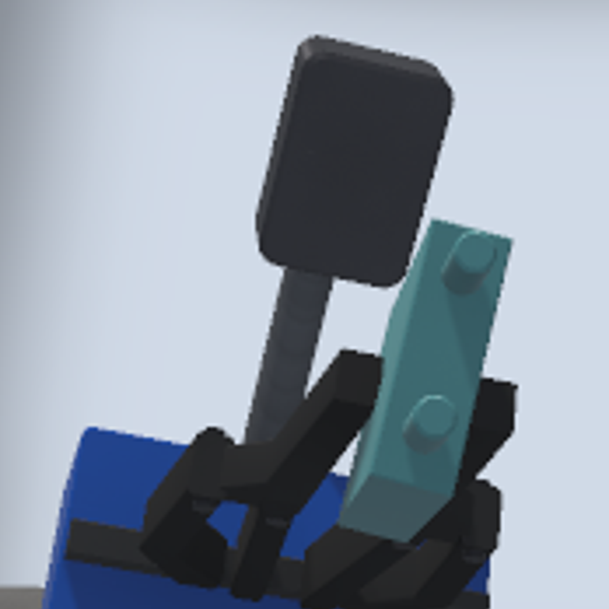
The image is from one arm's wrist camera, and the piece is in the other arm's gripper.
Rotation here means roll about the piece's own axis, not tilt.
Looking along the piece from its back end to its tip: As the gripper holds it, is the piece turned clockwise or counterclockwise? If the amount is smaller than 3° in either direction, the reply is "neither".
counterclockwise
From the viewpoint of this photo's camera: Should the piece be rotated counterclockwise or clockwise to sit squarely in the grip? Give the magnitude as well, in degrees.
counterclockwise, 5°
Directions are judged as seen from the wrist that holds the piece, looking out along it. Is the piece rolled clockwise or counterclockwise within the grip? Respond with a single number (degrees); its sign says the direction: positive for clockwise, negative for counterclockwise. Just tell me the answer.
-5
